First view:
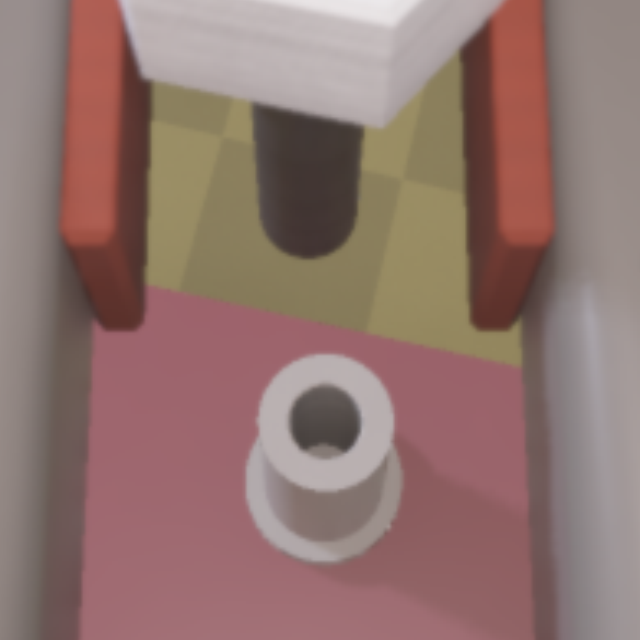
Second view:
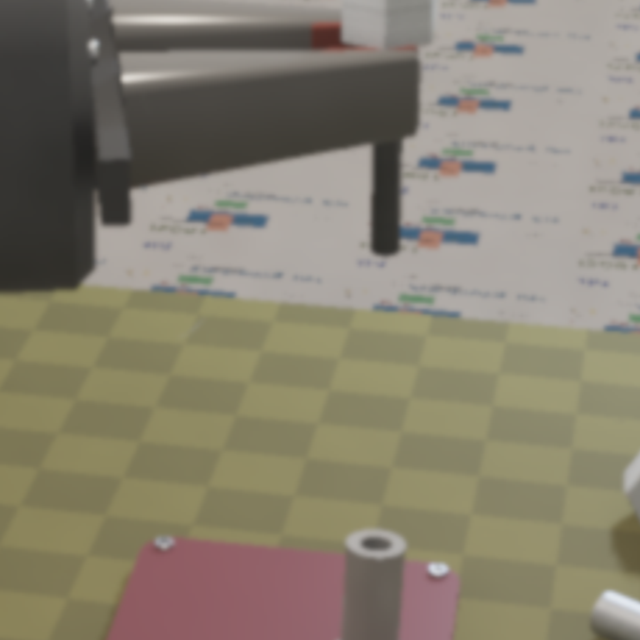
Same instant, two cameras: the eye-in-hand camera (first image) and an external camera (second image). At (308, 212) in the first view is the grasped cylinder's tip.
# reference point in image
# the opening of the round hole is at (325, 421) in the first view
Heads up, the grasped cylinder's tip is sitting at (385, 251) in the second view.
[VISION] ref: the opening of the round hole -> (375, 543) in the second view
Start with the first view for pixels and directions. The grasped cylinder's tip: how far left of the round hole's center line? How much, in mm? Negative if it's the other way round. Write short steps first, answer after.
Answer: Lower end at (308, 212), round hole at (325, 421)
Gap along the axis ≈ 69.1 mm
Pushed straight in, it lands at (307, 440)
Its miss has a component of 18.4 px left
Scale that way ≈ 10.33 px/mm
Offset = 18.4 / 10.33 = 1.8 mm
So: 1.8

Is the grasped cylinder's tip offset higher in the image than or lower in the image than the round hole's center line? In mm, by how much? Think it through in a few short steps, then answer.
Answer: Lower end at (308, 212), round hole at (325, 421)
Gap along the axis ≈ 69.1 mm
Pushed straight in, it lands at (307, 440)
Its miss has a component of 18.9 px down in the image
Scale that way ≈ 10.45 px/mm
Offset = 18.9 / 10.45 = 1.8 mm
So: lower, 1.8 mm

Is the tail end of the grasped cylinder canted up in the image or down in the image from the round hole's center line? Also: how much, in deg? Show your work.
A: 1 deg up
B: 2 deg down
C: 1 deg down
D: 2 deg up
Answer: Lower end at (308, 212)
30 mm back along its center line: (308, 54)
If it were straight, that would be at (308, 31)
The difference has a component of 22.6 px down in the image
At about 17.51 px/mm, that's 22.6 / 17.51 = 1.3 mm
Its tail end leans asin(1.3 / 30) = 2° that way, so its lower end points up in the image
So: B

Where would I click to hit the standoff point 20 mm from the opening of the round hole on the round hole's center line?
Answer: (327, 370)

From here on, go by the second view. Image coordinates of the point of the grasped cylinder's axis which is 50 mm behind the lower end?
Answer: (389, 24)

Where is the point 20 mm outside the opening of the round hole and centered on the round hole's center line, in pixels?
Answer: (381, 462)

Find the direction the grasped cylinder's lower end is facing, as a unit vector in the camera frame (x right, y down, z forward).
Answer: [0.06, 0.90, 0.43]

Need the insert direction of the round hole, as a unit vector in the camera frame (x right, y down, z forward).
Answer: [0.02, 0.90, 0.43]

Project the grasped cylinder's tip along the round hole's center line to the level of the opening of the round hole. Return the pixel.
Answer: (366, 539)
